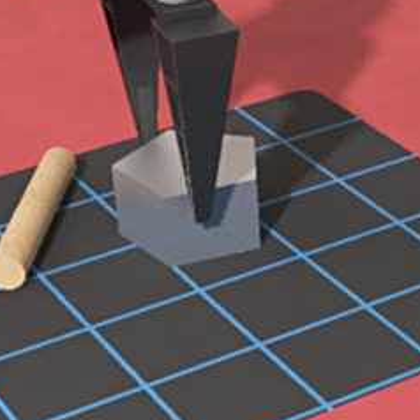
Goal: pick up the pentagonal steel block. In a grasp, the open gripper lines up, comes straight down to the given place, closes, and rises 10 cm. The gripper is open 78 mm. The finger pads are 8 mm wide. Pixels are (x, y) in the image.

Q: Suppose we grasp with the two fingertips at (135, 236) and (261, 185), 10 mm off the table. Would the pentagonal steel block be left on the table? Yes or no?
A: No
